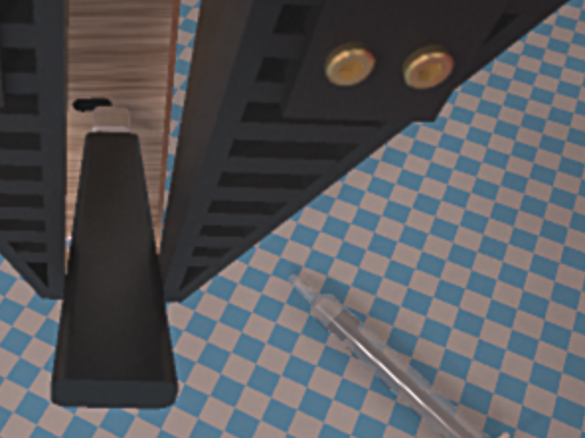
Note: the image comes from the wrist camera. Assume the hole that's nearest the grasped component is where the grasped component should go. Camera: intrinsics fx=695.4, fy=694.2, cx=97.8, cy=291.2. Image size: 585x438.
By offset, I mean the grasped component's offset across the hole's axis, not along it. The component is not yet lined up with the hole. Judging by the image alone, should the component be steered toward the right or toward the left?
Toward the left
